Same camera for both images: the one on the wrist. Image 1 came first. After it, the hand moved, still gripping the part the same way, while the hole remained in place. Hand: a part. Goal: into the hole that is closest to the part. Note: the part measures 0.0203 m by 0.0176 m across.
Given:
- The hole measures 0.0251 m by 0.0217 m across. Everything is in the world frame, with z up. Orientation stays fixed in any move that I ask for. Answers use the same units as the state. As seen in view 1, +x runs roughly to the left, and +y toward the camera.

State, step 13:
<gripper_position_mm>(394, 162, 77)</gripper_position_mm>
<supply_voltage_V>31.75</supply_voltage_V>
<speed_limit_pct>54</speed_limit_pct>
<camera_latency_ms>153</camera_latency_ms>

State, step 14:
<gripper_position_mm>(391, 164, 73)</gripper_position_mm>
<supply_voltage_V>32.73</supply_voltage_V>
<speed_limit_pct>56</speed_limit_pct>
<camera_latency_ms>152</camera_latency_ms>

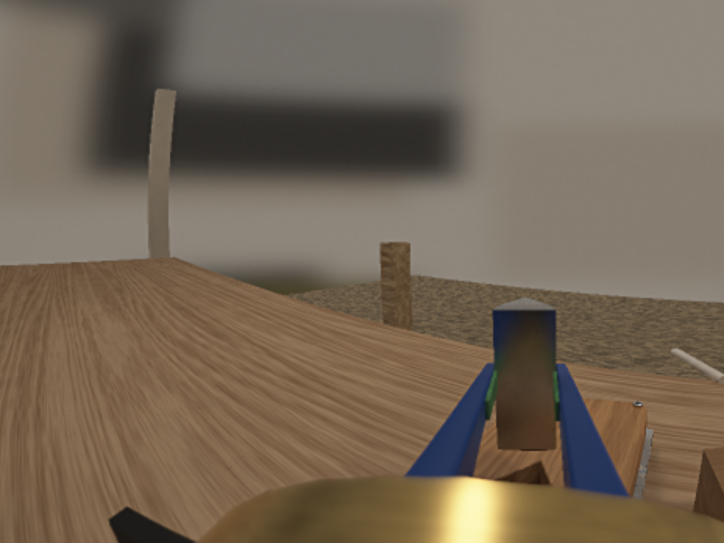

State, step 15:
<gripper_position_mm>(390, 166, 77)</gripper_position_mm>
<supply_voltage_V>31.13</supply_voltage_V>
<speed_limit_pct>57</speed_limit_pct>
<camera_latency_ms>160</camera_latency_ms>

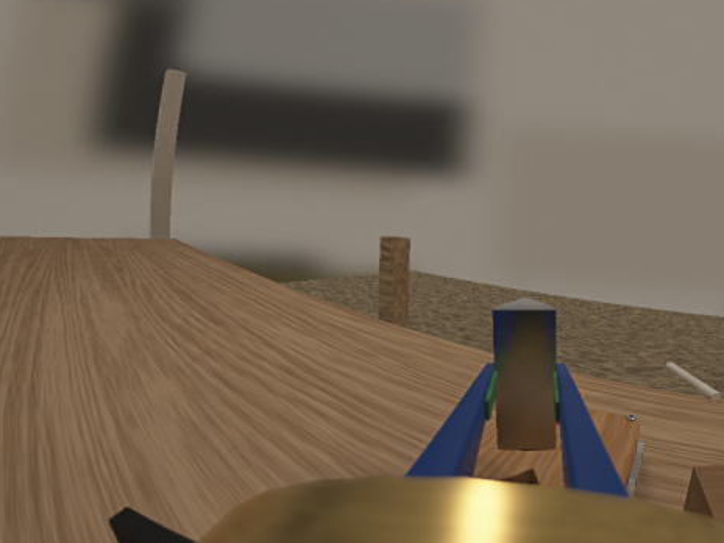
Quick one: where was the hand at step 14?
(391, 164, 73)
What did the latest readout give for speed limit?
57%
